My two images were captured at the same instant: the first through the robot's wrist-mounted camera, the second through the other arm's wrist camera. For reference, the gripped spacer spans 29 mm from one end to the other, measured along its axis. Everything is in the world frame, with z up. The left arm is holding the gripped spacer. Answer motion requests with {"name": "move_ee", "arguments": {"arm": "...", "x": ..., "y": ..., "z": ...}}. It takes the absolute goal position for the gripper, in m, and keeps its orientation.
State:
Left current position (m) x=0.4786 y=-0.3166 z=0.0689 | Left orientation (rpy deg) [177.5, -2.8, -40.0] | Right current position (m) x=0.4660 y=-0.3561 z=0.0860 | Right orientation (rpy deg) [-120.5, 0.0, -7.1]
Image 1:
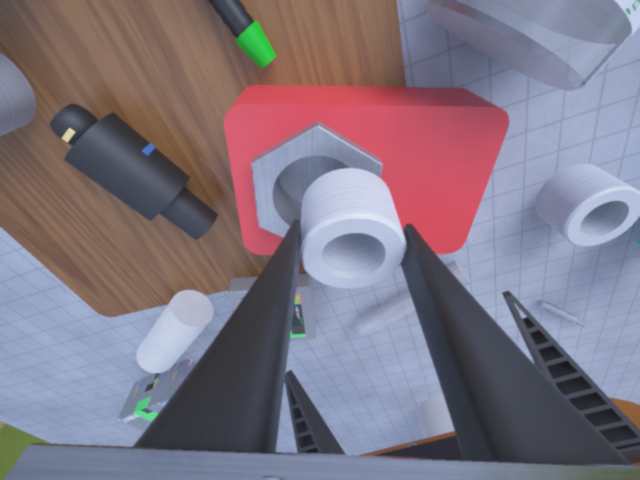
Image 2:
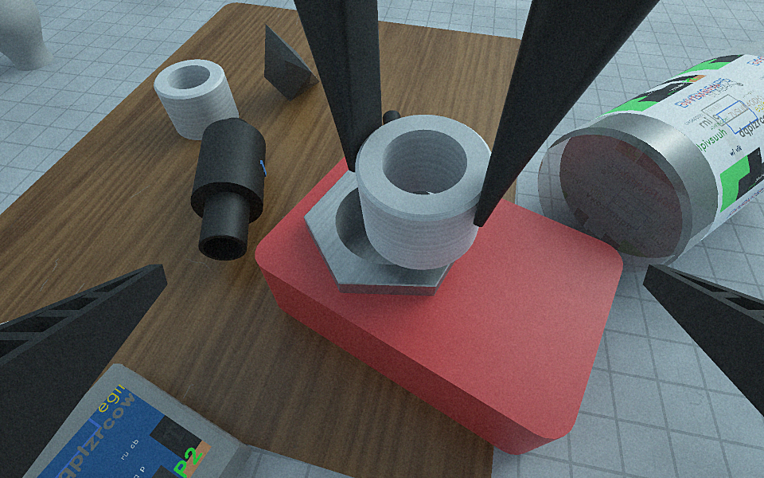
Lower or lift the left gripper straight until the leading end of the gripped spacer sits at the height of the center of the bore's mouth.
{"name": "move_ee", "arguments": {"arm": "left", "x": 0.4786, "y": -0.3166, "z": 0.0606}}
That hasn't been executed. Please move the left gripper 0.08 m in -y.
{"name": "move_ee", "arguments": {"arm": "left", "x": 0.4786, "y": -0.3966, "z": 0.0689}}
